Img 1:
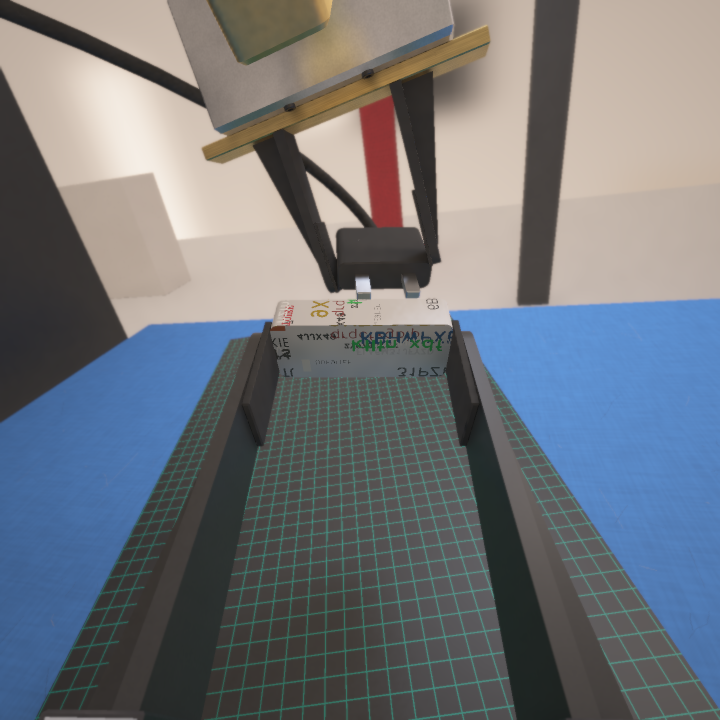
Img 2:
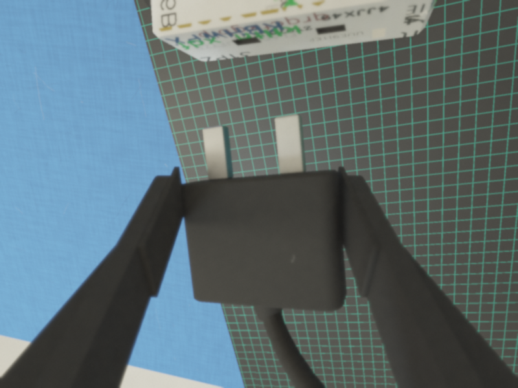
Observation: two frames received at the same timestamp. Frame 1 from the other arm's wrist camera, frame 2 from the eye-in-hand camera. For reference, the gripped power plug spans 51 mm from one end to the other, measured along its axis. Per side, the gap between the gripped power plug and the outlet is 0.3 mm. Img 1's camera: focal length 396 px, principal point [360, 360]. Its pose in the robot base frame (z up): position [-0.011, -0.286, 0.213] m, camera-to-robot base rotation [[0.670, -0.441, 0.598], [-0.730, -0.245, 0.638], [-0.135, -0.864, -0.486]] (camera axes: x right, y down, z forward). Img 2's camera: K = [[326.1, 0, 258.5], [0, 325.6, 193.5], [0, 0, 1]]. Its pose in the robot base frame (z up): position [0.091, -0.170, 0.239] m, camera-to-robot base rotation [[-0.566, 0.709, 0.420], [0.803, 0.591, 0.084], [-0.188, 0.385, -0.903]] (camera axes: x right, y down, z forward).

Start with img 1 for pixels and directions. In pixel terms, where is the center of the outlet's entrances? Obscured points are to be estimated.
[363, 323]
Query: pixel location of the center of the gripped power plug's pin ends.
[388, 295]
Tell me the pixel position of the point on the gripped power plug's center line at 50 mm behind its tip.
[377, 240]
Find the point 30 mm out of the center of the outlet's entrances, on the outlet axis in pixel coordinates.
[363, 281]
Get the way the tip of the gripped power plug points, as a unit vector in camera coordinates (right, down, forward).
[0.07, 0.70, -0.71]
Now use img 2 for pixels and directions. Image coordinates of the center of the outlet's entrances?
[287, 35]
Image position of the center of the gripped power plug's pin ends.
[250, 121]
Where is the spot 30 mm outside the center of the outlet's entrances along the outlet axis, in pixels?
[288, 154]
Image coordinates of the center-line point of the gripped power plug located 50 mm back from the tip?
[267, 293]
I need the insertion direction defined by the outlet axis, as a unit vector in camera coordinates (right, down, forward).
[-0.02, -0.99, -0.13]
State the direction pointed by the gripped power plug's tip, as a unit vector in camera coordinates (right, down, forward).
[-0.10, -0.99, -0.10]
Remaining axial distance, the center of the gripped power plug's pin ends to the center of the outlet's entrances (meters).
0.0208 m
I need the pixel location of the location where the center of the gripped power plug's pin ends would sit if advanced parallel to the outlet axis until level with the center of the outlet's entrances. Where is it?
[248, 43]
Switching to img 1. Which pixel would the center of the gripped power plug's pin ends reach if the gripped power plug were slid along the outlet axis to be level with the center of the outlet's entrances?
[390, 326]
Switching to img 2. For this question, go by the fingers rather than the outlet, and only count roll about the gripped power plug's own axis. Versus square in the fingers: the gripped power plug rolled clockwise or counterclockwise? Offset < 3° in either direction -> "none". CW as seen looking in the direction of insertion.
counterclockwise
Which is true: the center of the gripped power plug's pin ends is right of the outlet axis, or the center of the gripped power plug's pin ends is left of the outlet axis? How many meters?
left, 0.0102 m
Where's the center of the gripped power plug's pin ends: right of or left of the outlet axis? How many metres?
left, 0.0102 m
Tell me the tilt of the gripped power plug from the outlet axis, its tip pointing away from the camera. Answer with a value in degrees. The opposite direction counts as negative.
1.4
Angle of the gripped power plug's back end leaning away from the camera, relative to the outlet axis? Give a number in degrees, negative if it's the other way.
-1.4
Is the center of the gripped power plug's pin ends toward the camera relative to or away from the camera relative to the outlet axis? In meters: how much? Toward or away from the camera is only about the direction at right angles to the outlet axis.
away, 0.0046 m
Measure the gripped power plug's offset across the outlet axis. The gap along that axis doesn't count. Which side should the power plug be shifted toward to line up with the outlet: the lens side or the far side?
the lens side
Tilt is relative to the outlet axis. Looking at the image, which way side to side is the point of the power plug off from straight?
Left
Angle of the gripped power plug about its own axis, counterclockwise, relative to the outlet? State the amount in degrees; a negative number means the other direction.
2.4
